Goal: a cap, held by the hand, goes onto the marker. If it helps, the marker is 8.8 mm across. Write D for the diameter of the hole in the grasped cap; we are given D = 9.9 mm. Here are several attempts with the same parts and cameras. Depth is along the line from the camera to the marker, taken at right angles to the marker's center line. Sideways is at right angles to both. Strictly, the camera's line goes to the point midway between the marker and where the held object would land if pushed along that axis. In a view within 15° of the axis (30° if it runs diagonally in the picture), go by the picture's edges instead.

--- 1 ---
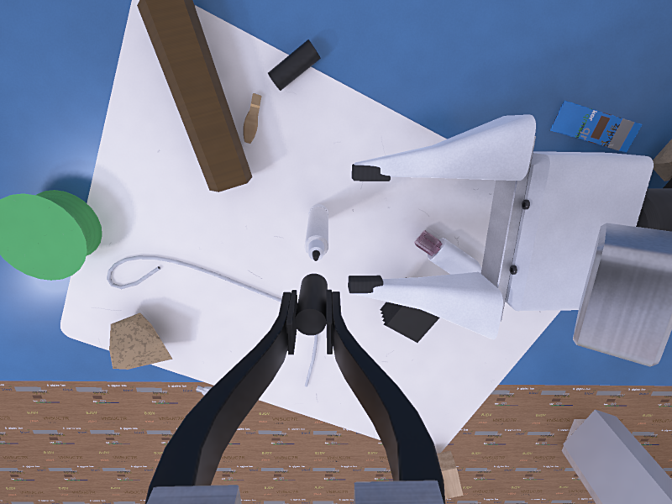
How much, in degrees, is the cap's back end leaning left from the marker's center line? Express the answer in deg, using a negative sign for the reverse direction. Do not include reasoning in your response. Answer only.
+1.1
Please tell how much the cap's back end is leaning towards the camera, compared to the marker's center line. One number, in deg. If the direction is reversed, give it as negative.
+0.7
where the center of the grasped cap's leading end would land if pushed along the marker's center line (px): (315, 261)

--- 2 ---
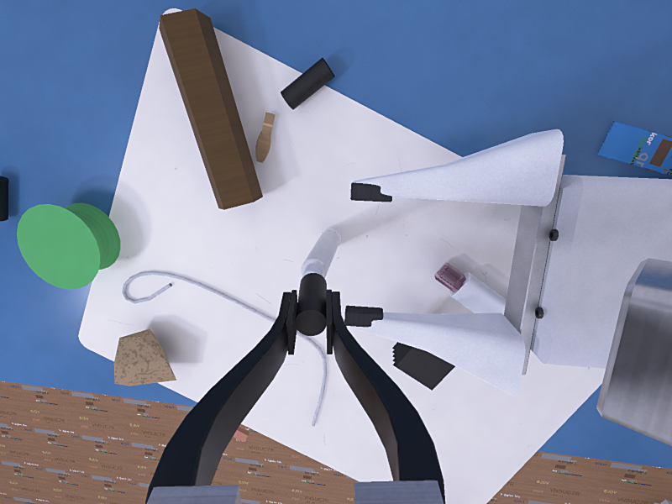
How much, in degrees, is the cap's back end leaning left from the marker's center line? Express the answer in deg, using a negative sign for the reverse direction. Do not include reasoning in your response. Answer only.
-10.4
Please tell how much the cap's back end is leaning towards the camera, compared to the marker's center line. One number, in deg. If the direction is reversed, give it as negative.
-1.4
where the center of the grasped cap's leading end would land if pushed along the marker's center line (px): (315, 280)

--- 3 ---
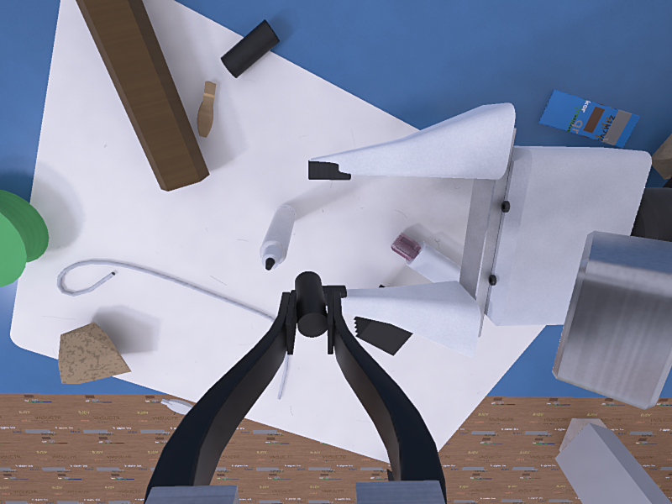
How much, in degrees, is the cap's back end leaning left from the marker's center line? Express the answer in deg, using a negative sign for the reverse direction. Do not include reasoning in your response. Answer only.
-7.2
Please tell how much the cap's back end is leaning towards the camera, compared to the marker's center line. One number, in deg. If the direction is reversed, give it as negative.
-2.9
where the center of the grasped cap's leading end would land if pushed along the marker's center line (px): (308, 278)

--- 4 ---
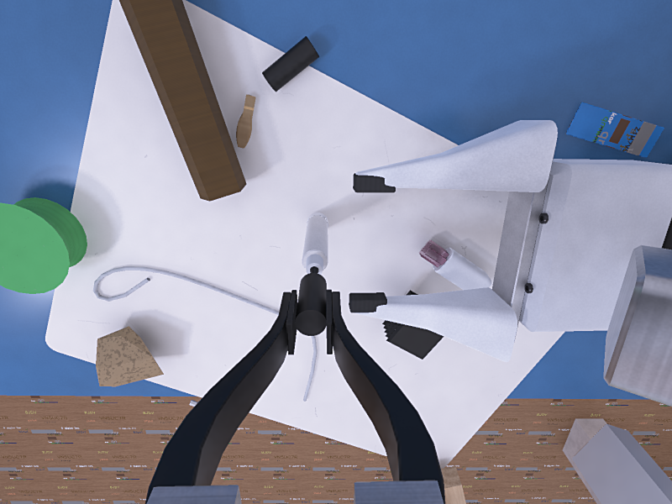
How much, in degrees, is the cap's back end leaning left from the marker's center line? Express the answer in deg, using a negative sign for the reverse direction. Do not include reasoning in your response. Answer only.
0.0
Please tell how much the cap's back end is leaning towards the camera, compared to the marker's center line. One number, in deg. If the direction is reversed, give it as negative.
0.0
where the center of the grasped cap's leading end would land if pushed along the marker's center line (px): (313, 276)

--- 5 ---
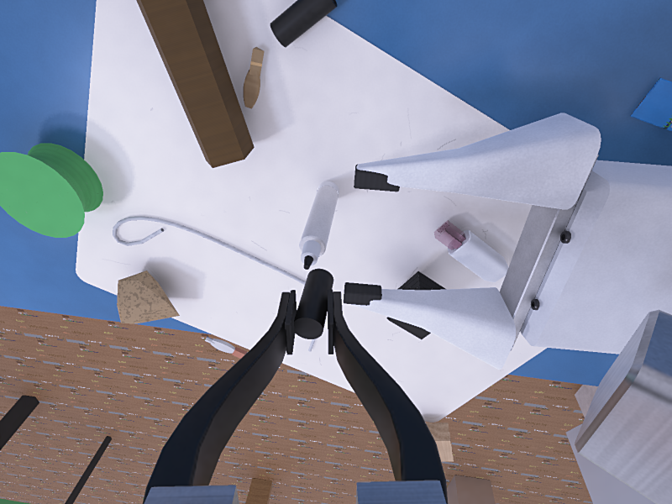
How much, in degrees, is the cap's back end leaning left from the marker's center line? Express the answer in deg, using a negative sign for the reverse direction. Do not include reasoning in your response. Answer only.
+0.9
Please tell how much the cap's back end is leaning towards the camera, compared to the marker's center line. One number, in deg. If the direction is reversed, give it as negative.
+0.4
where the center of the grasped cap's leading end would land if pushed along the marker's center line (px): (322, 271)

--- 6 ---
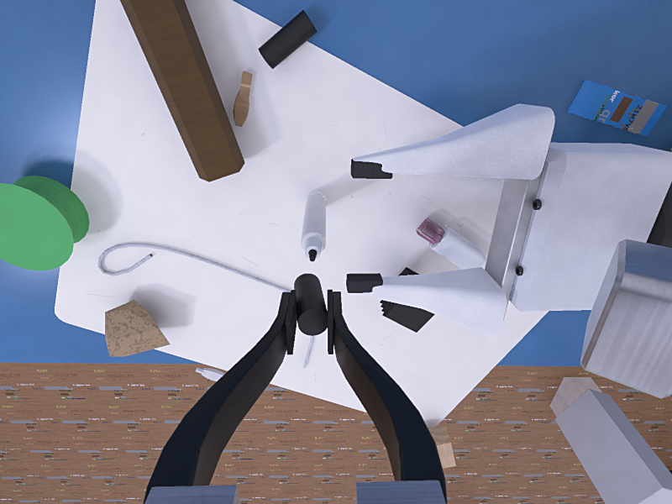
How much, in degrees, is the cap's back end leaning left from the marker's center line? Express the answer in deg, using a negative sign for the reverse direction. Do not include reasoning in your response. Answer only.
-6.8
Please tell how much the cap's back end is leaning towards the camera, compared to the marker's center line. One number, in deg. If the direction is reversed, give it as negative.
+7.1
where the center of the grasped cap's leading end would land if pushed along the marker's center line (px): (308, 264)
